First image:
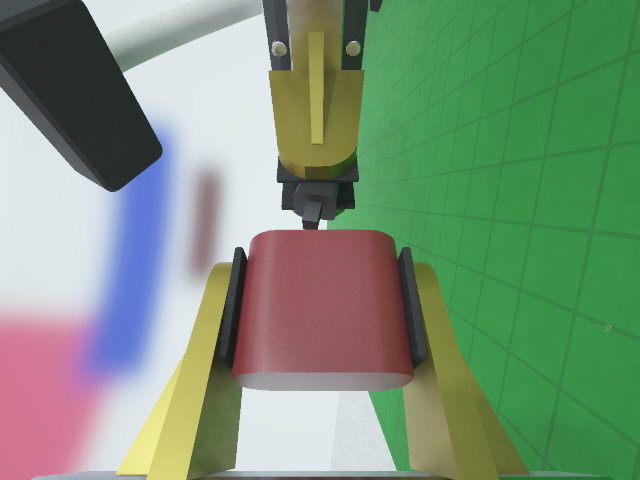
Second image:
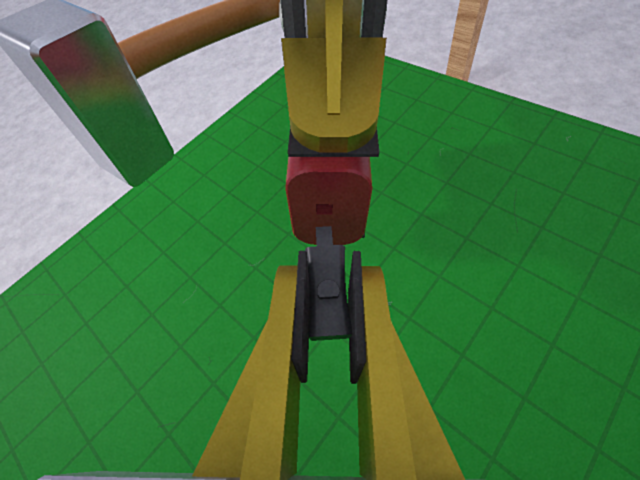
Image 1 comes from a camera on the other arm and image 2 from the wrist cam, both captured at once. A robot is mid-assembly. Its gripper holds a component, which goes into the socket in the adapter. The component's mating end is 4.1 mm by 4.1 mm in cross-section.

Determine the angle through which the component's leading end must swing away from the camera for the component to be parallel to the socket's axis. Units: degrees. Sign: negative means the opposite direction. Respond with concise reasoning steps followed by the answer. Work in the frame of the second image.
Leading end at (323, 229)
20 mm back along its center line: (328, 304)
If it were straight, that would be at (322, 300)
The difference has a component of 5.6 px away from the camera
At about 1.53 px/mm, that's 5.6 / 1.53 = 3.7 mm
Its rear end leans asin(3.7 / 20) = 11° that way, so its leading end points toward the camera
Answer: +11
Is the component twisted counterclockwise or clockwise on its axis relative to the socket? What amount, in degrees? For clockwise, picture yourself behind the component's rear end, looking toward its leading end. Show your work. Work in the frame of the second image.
Across its leading end, its midline runs from (315, 230) to (331, 229)
Matched to the socket, that would run from (315, 230) to (331, 229)
So it's rolled about 0°
Answer: 0°
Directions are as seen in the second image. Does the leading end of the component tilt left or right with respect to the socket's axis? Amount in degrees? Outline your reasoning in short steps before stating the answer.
Leading end at (323, 229)
20 mm back along its center line: (328, 304)
If it were straight, that would be at (322, 300)
The difference has a component of 6.6 px right
At about 4.17 px/mm, that's 6.6 / 4.17 = 1.6 mm
Its rear end leans asin(1.6 / 20) = 5° that way, so its leading end points left
Answer: Left, 5°
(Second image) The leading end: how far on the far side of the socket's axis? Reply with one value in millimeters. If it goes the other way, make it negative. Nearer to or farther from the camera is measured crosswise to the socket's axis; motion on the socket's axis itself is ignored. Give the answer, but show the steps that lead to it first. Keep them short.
The second image: leading end at (323, 229), socket at (324, 209)
The first image: leading end at (309, 225), socket at (313, 250)
Let g be the gap along the axis, d the offset away from the second image's camera, and s the offset to the right in the second image
s ≈ -0.1 mm
In the second image it looks 5.4 mm out along the axis: 0.8 g + 0.61 d = 5.4
In the first image it looks -1.3 mm across the axis (right is positive): 1.0 d + 0.05 s = -1.3
Solving: g = 7.7 mm, d = -1.3 mm
Answer: -1.3
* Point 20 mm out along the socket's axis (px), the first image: (314, 190)
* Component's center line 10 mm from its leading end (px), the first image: (316, 198)
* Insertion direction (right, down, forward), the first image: [0.00, 0.84, -0.54]
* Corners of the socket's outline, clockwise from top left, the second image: (315, 204), (332, 204), (332, 214), (316, 214)
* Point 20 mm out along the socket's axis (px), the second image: (323, 273)
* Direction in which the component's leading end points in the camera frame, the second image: [-0.06, -0.93, 0.37]
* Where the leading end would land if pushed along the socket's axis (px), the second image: (324, 206)
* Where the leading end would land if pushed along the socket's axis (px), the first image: (309, 250)
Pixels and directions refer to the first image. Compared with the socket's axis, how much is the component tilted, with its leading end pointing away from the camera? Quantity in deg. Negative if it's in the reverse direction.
-4
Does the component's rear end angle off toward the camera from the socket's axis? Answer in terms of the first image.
No
